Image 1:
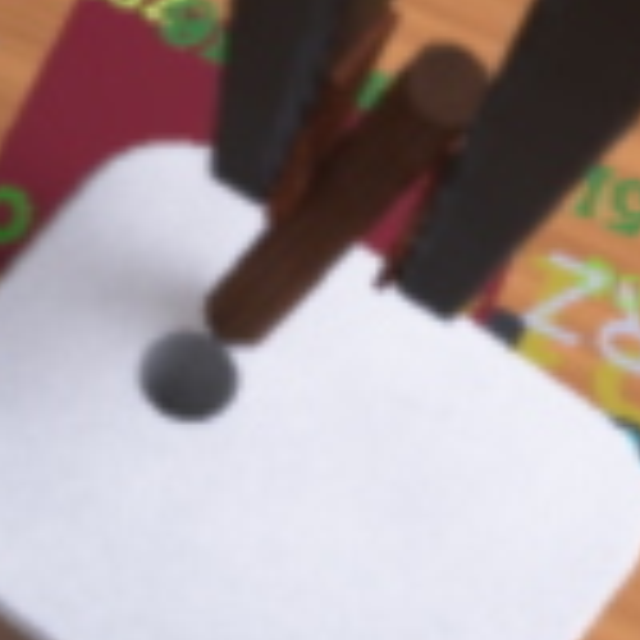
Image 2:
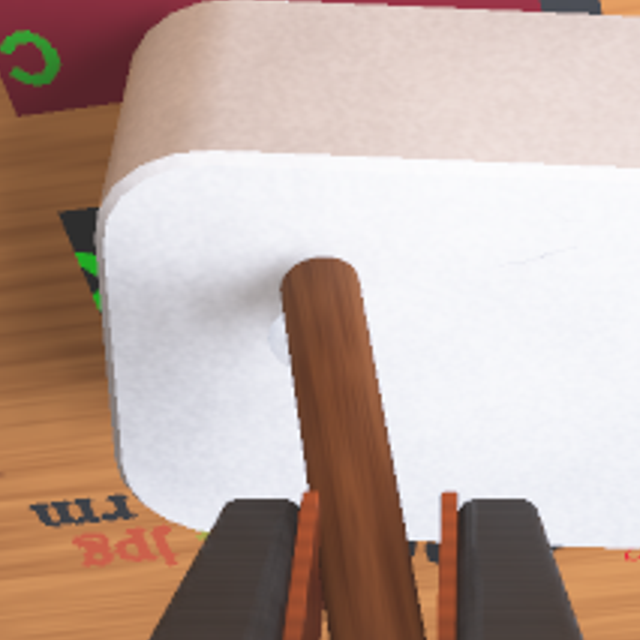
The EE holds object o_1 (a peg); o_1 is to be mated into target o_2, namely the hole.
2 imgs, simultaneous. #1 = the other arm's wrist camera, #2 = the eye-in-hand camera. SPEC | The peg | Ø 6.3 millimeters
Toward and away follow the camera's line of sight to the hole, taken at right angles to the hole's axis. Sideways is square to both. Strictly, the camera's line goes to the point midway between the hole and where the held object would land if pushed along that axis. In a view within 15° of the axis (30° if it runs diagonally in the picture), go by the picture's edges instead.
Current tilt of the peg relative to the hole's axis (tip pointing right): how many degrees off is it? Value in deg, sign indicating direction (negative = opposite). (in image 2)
-10
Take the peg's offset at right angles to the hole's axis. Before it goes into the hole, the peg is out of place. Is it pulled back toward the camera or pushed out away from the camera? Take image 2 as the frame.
Pulled back
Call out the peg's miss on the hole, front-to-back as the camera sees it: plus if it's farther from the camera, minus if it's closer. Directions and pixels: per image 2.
-7 mm
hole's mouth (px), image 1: (188, 376)
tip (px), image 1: (239, 313)
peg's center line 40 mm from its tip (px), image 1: (418, 116)
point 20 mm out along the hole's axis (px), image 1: (228, 263)
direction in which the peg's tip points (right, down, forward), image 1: [-0.17, 0.27, 0.95]
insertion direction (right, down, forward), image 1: [-0.03, 0.38, 0.92]
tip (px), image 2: (319, 285)
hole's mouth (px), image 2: (319, 340)
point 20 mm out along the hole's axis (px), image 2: (302, 541)
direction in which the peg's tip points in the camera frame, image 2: [-0.18, -0.61, 0.77]
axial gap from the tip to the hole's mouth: 1 mm
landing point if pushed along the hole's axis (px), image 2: (320, 279)
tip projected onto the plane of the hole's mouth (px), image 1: (238, 317)
